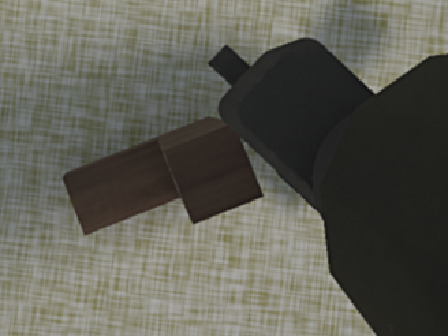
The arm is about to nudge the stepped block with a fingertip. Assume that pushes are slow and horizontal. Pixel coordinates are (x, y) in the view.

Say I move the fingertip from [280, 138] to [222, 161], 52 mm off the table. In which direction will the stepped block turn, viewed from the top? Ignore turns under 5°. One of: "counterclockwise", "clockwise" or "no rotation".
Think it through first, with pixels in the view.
In the view, it goes mostly left.
The center of mass is at [175, 169]. Projected to the push's height, it's at [180, 177].
The push's line passes through the center of mass.
Pushing left, through the center of mass, slides it with almost no turn.
Answer: no rotation
